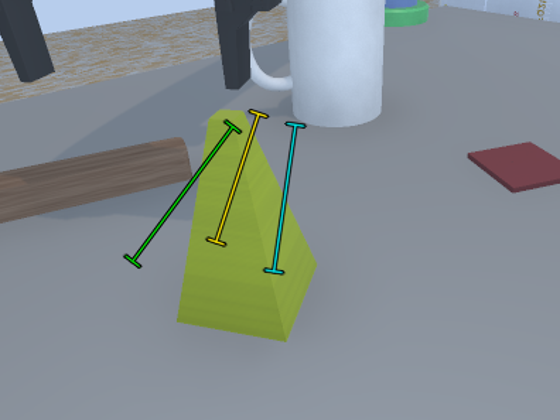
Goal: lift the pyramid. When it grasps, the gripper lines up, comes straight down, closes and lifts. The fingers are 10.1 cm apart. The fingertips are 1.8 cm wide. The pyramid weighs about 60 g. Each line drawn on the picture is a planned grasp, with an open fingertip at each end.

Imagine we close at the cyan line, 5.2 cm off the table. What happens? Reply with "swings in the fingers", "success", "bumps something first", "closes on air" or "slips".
slips
